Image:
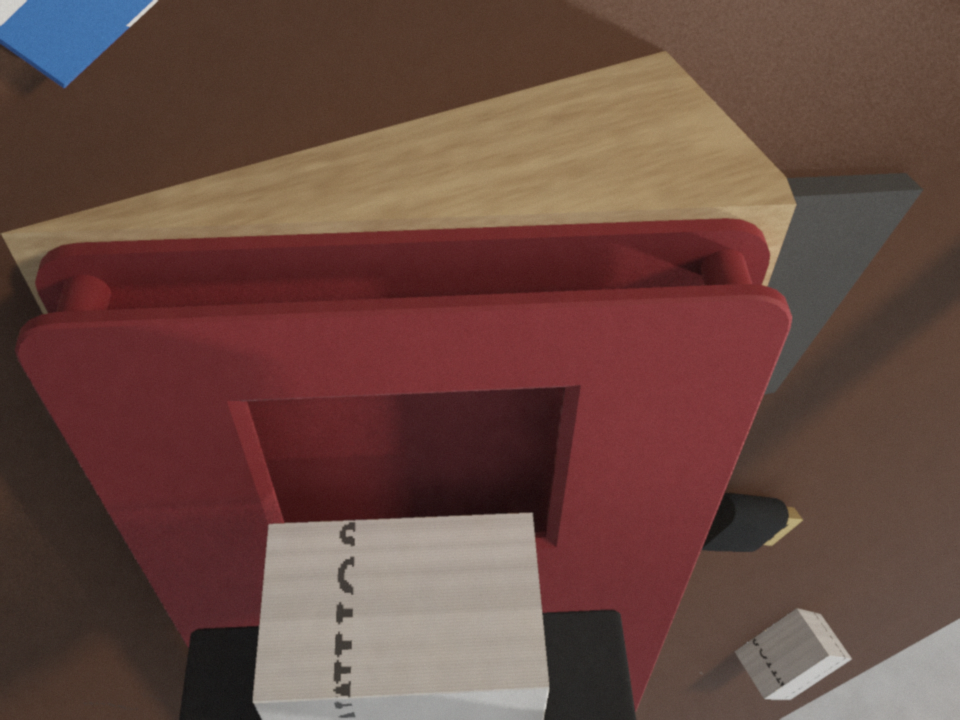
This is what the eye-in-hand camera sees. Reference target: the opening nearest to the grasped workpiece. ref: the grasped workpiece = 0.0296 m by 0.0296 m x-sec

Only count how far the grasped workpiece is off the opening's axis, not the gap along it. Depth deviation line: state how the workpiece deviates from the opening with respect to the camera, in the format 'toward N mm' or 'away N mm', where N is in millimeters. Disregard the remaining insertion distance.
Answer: away 2.6 mm

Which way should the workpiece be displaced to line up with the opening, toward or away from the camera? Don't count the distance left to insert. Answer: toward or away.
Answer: toward

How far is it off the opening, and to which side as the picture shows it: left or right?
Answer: 0.9 mm to the left
